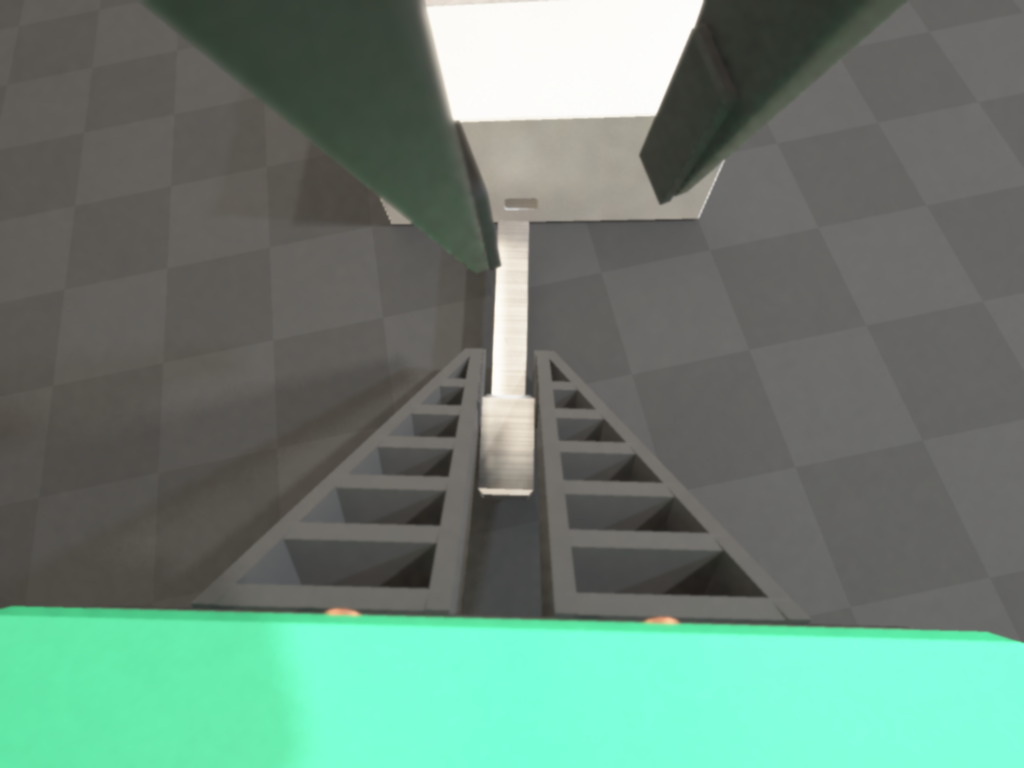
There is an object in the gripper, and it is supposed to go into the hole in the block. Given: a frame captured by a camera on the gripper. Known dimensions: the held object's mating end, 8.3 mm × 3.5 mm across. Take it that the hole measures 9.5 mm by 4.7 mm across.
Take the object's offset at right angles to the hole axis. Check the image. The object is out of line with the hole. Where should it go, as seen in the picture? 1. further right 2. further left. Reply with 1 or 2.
1
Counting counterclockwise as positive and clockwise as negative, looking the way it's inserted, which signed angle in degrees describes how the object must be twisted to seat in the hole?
4.5°
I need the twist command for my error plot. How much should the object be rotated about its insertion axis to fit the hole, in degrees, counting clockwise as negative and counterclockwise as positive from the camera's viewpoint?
4.5°
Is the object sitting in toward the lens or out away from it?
in
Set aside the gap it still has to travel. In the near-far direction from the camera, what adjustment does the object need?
Move it farther from the camera.
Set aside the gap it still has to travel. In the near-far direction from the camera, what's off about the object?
It's too near the camera.
